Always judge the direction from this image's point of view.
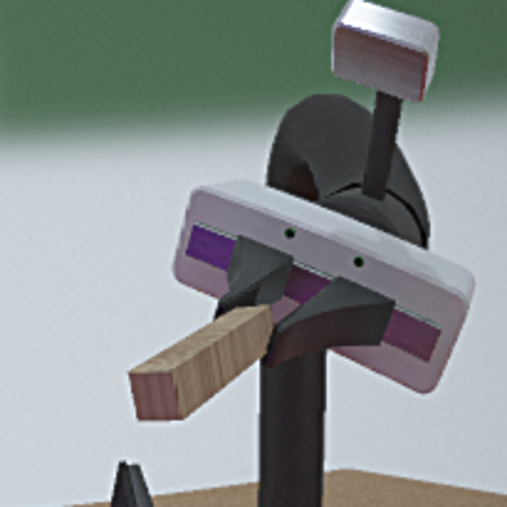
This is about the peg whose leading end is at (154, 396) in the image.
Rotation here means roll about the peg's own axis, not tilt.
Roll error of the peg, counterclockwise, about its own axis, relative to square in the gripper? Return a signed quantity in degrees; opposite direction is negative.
28.4
